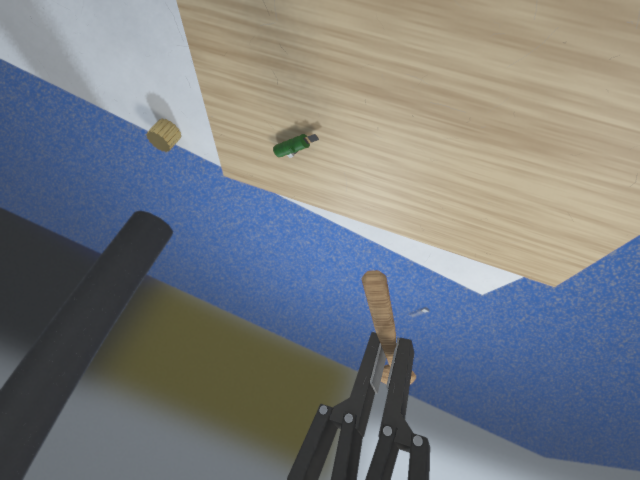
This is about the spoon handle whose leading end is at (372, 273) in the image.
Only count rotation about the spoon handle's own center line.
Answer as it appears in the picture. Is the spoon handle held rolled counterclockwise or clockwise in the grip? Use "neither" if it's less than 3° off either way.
counterclockwise
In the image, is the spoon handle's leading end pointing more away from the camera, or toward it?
toward
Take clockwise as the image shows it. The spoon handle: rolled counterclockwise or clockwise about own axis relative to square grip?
counterclockwise
